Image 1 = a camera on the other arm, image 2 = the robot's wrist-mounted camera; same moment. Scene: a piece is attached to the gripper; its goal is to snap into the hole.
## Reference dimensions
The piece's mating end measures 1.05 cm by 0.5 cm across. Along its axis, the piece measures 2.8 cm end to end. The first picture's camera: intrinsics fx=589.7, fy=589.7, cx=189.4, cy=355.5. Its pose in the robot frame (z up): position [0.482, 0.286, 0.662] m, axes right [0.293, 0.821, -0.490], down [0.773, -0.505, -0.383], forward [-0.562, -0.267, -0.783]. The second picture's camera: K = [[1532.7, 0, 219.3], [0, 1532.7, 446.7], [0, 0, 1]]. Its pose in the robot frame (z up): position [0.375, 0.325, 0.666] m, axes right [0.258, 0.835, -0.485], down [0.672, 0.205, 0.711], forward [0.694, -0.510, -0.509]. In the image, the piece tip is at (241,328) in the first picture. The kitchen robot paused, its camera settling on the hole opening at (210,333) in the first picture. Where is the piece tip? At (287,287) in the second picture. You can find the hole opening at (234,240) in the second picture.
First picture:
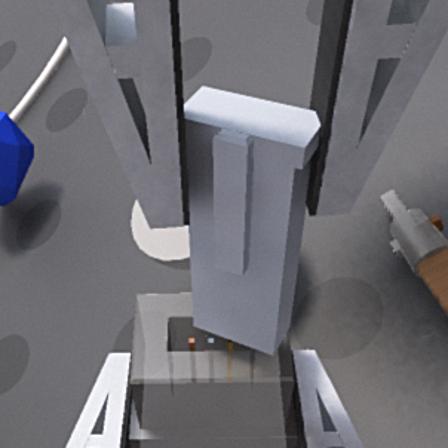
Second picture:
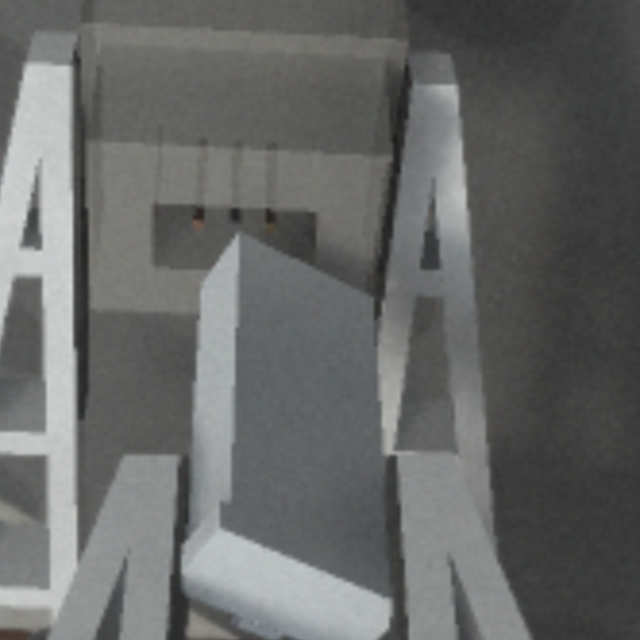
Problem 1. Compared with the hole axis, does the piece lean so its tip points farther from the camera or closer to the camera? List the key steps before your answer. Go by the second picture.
Tip at (287,287)
20 mm back along its center line: (288,497)
If it were straight, that would be at (288,510)
The difference has a component of 12.2 px closer to the camera
At about 11.39 px/mm, that's 12.2 / 11.39 = 1.1 mm
Its back end leans asin(1.1 / 20) = 3° that way, so its tip points farther from the camera
=> farther
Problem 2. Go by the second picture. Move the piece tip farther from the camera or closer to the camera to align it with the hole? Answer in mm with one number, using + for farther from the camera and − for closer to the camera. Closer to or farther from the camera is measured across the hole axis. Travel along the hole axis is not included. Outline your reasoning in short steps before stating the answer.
The second picture: tip at (287,287), hole at (234,240)
The first picture: tip at (241,328), hole at (210,333)
Let g be the gap along the axis, d the offset away from the second picture's camera, and s the offset to the right in the second picture
s ≈ 3.7 mm
In the second picture it looks 3.1 mm out along the axis: 0.62 g + 0.78 d - 0.02 s = 3.1
In the first picture it looks 0.6 mm out along the axis: 0.61 g - 0.79 d + 0.04 s = 0.6
Solving: g = 3.0 mm, d = 1.7 mm
=> -1.7
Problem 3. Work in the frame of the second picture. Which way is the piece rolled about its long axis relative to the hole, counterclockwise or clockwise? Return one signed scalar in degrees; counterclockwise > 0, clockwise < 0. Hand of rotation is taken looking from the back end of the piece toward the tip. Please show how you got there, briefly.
Across its tip, its midline runs from (220,255) to (352,319)
Matched to the hole, that would run from (210,283) to (365,292)
So it's rolled about 27° clockwise
=> -27
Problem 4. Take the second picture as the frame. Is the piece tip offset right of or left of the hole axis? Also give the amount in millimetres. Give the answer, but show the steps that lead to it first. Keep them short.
Tip at (287,287), hole at (234,240)
Gap along the axis ≈ 2.9 mm
Pushed straight in, it lands at (287,260)
Its miss has a component of 53.7 px right
Scale that way ≈ 14.6 px/mm
Offset = 53.7 / 14.6 = 3.7 mm
=> 3.7 mm right
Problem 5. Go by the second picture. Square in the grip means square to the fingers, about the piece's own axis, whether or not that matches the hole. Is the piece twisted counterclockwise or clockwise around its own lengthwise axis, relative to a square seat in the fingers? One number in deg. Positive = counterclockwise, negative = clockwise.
-32
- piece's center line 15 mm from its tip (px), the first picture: (245,231)
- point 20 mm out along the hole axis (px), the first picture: (208,211)
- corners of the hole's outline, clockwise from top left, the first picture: (168,317), (253,315), (255,350), (166,351)
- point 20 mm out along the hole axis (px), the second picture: (226,453)
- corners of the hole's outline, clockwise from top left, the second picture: (153,203), (319,211), (312,276), (152,267)
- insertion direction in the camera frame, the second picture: [0.03, -0.72, 0.69]
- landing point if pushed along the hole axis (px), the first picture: (240,342)
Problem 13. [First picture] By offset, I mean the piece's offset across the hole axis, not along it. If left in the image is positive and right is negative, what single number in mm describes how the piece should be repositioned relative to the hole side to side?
+3.8 mm
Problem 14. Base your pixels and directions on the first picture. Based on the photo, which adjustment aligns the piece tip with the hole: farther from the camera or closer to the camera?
farther
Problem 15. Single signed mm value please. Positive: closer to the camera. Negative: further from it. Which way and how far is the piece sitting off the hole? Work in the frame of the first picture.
1.4
